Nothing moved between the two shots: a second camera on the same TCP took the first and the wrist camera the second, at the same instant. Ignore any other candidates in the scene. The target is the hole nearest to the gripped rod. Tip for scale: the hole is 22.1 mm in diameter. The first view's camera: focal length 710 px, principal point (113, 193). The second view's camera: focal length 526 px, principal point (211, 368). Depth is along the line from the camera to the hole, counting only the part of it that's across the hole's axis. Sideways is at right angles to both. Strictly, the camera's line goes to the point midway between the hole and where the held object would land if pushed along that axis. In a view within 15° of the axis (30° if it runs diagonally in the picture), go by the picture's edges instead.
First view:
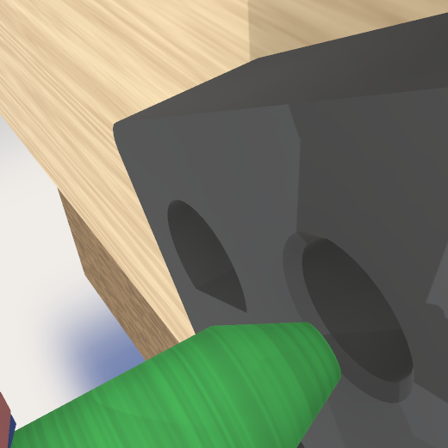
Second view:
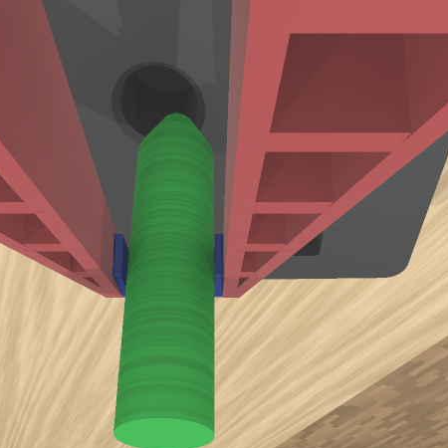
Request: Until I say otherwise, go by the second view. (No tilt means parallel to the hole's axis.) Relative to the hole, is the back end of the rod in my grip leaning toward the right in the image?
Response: Yes

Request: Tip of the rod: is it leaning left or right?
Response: Left.

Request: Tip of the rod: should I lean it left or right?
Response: Right.

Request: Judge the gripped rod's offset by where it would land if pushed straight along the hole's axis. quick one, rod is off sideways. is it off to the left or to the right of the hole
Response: to the right

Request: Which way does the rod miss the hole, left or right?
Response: right

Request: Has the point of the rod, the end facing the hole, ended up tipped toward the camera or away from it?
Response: Toward the camera

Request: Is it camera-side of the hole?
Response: No.
